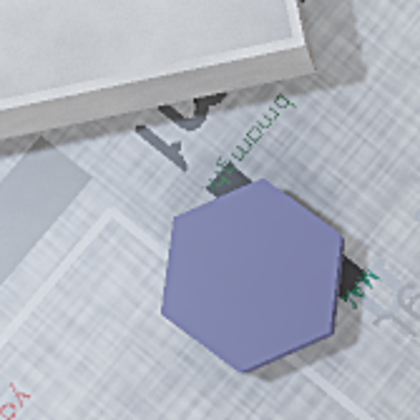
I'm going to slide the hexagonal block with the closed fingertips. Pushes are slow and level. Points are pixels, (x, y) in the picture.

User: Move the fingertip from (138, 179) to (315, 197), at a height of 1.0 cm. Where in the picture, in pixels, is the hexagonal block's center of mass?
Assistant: (254, 276)

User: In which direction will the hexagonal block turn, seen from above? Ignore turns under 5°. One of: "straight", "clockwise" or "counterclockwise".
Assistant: clockwise
